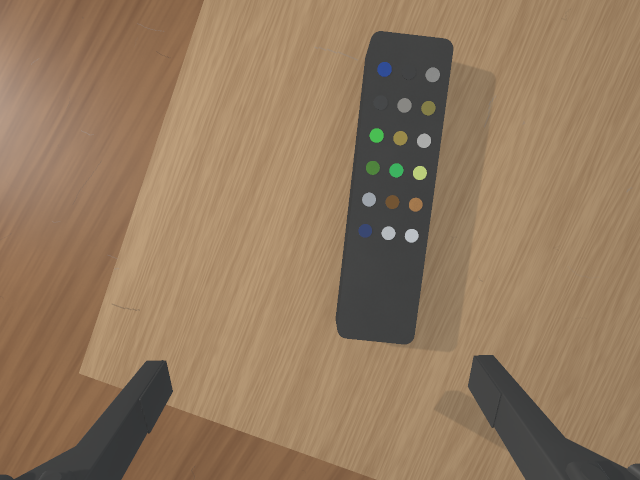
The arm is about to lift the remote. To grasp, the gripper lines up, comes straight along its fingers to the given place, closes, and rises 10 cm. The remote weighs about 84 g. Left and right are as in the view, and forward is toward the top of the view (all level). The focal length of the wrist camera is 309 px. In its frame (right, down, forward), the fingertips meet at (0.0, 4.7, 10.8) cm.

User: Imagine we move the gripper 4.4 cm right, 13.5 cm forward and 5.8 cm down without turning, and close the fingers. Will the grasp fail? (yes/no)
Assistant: no

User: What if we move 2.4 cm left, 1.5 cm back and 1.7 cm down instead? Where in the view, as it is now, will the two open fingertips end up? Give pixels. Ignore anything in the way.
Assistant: (133, 389) and (389, 385)
